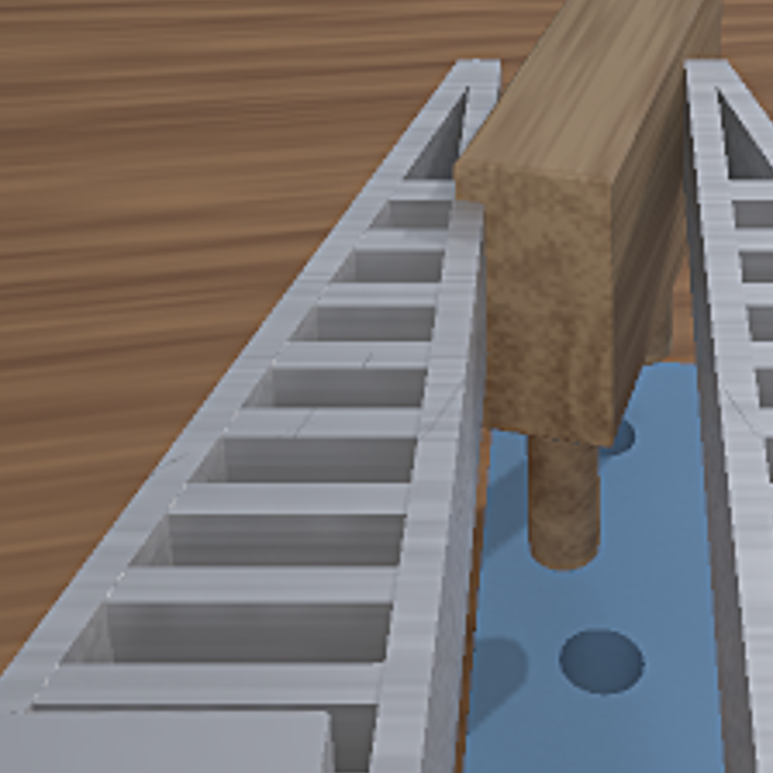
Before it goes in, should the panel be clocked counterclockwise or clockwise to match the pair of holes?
counterclockwise

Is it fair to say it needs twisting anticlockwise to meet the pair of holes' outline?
Yes

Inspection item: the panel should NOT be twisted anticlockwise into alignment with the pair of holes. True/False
False

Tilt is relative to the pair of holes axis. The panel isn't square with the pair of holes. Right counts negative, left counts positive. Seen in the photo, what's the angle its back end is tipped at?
5°

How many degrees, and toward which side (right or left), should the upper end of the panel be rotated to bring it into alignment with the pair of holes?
5° to the right

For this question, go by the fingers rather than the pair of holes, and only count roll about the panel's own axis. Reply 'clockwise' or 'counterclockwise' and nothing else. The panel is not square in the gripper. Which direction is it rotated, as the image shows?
clockwise

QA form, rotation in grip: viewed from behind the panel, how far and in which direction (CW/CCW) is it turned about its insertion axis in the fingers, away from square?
14° CW

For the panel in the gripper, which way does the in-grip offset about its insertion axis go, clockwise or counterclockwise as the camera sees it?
clockwise

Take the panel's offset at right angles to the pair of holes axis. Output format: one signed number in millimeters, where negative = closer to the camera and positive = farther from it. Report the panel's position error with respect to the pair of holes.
5.3
